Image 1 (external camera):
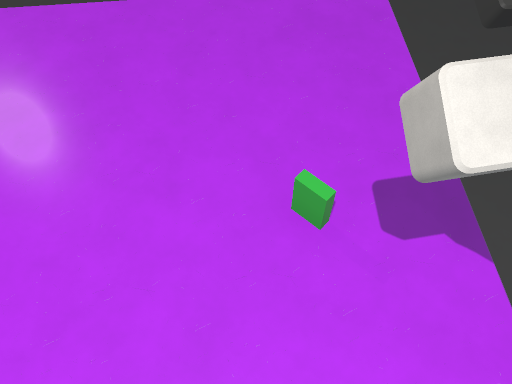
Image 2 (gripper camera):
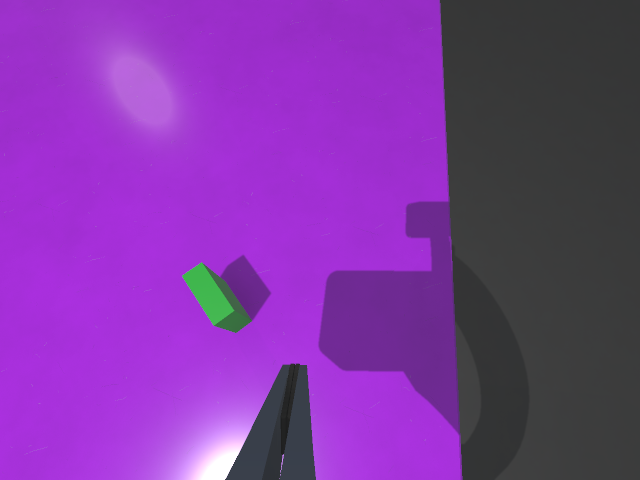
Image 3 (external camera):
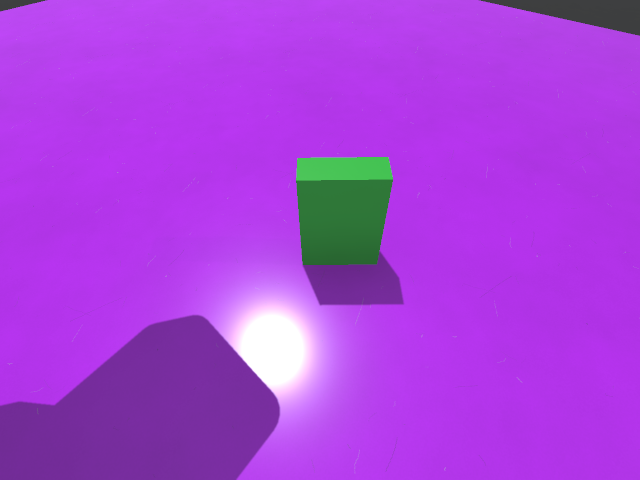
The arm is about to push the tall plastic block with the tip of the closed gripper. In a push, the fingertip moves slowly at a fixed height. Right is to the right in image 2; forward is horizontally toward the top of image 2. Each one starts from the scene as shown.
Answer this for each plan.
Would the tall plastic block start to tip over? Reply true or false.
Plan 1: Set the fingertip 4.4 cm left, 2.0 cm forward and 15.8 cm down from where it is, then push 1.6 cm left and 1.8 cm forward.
false
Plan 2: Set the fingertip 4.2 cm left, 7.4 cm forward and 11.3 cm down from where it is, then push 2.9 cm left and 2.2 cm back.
true
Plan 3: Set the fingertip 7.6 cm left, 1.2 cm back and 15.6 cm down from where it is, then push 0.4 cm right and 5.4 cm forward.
false
